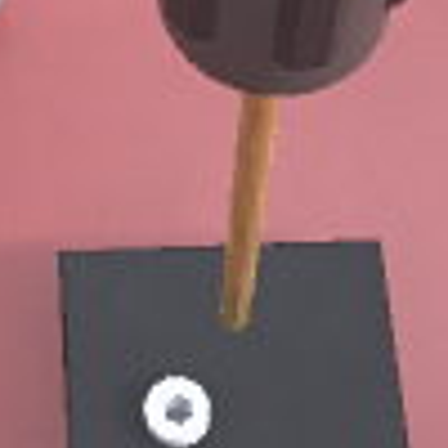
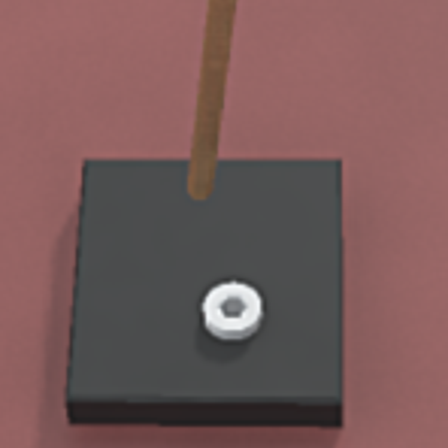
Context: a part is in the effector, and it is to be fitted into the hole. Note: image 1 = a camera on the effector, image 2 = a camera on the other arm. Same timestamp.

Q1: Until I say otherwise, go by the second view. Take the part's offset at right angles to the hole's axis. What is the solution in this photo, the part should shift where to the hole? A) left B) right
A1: B
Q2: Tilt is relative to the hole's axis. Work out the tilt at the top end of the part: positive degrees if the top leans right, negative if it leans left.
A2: +6°
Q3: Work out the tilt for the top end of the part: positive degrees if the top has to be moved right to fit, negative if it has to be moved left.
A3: -6°
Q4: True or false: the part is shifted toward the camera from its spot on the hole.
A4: False
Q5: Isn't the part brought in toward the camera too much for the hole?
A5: No
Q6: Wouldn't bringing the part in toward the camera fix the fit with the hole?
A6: Yes
